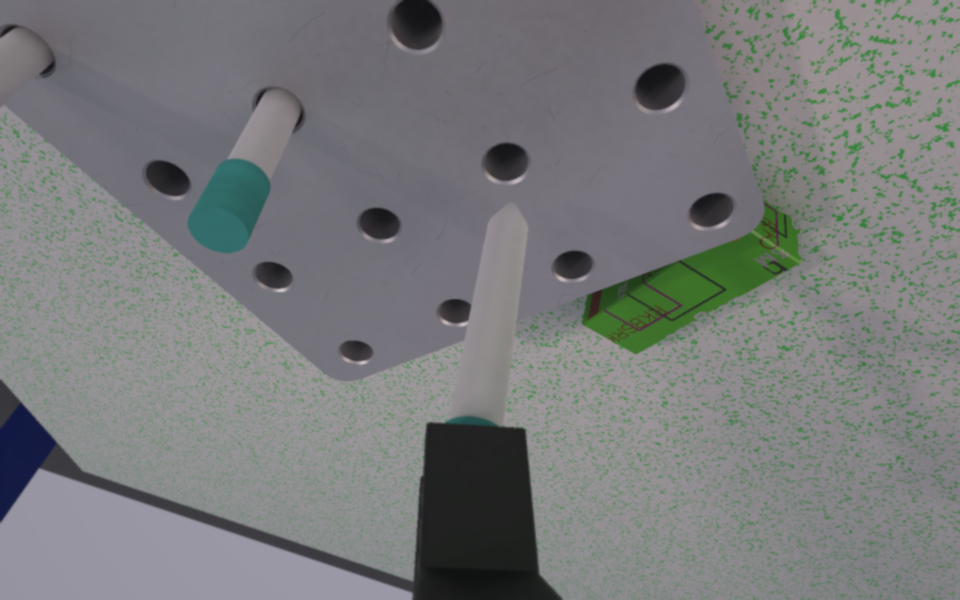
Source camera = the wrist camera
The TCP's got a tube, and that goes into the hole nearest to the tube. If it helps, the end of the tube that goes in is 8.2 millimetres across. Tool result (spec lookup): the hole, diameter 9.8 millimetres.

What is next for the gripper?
Tilt the tube's tail end 6.0° to the right, pivoting on its tip. Move the tube 1.0 mm to the left and 2.9 mm toward the viewer. Then push it straight in.
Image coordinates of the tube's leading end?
[511, 206]
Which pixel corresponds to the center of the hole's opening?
[506, 164]
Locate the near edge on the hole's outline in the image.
[506, 144]
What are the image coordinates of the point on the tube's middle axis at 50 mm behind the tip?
[480, 396]
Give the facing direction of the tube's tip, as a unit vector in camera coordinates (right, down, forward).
[0.14, -0.69, 0.71]
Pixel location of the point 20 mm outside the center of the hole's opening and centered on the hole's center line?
[506, 220]
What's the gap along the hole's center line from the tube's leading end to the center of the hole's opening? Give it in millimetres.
11.6 mm
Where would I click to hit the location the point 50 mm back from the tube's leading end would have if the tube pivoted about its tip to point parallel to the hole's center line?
[514, 402]
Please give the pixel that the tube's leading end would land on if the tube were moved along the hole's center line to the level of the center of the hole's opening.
[510, 175]
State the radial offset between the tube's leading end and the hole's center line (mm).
3.1 mm
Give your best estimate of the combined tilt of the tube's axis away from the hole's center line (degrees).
6.2°
